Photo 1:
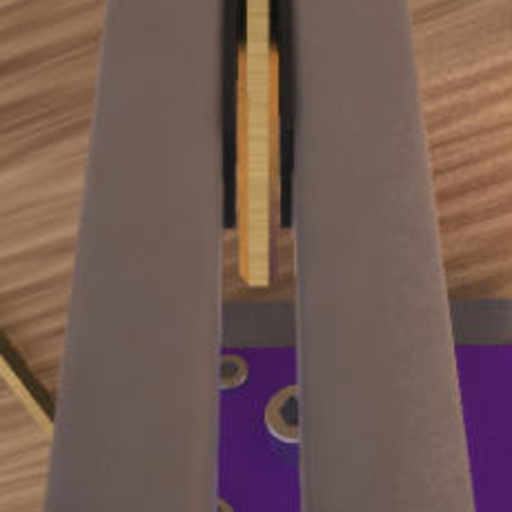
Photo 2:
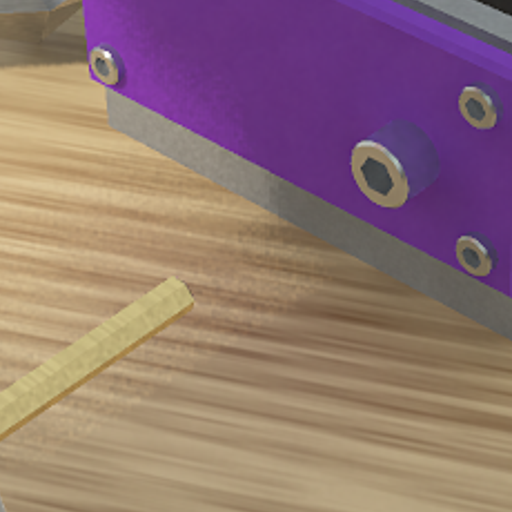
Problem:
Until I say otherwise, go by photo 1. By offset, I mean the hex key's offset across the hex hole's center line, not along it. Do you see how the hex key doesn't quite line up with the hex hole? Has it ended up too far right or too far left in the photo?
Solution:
It's ended up too far left.

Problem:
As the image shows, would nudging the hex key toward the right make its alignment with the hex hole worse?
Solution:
No

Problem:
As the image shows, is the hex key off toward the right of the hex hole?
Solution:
No

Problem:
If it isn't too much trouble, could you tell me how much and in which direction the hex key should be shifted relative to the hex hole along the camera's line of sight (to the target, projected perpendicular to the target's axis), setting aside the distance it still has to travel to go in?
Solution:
3.0 mm away from the camera

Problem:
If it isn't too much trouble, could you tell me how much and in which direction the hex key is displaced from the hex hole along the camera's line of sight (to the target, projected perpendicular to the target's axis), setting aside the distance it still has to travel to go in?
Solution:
3.0 mm toward the camera

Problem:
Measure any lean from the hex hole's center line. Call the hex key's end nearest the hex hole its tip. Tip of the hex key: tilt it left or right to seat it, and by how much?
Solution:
Right by 8.6°

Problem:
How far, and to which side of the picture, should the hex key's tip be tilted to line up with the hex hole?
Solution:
8.6° to the right

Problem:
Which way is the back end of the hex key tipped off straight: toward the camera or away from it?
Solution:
The back end is tipped away from the camera.

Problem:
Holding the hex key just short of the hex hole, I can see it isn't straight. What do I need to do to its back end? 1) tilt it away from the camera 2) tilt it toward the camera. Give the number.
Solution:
2
